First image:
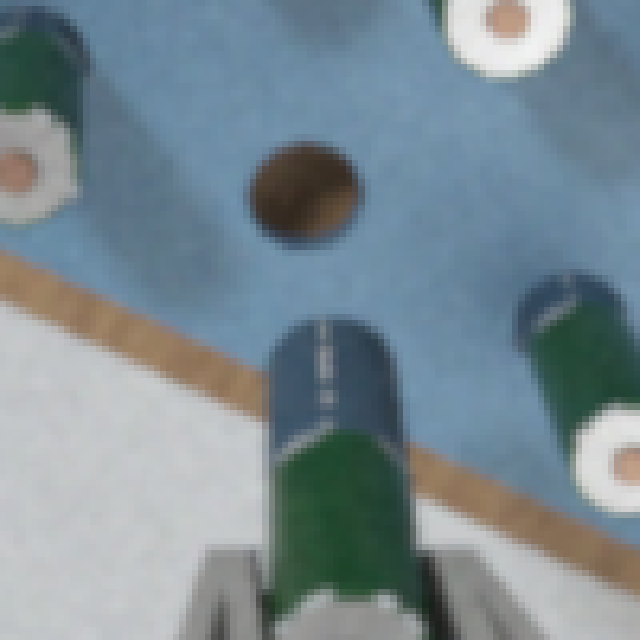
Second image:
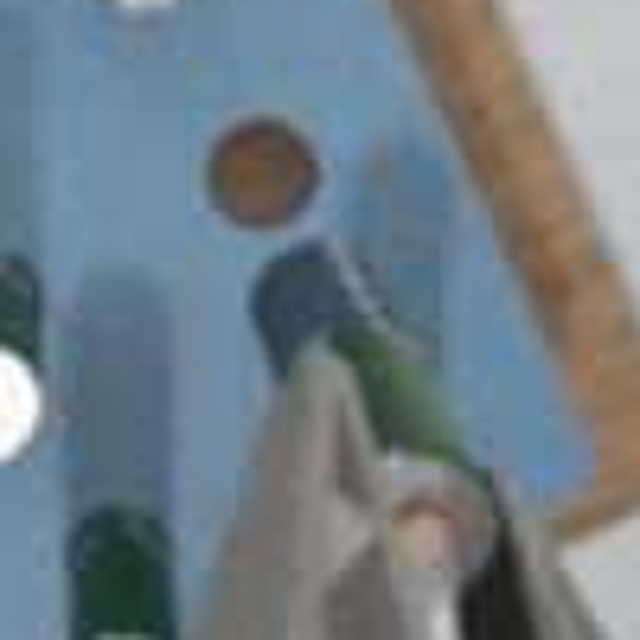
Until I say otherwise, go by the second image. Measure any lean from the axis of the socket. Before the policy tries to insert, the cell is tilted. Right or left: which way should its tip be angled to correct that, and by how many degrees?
Right, 2 degrees
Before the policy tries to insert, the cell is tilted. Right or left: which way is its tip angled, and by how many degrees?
Left, 2 degrees
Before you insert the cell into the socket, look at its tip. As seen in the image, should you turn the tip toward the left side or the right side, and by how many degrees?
The right side, 2 degrees
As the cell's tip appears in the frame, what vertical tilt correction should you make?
Tip tilted down
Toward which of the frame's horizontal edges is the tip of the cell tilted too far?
Toward the top edge
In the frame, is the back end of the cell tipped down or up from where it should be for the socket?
down
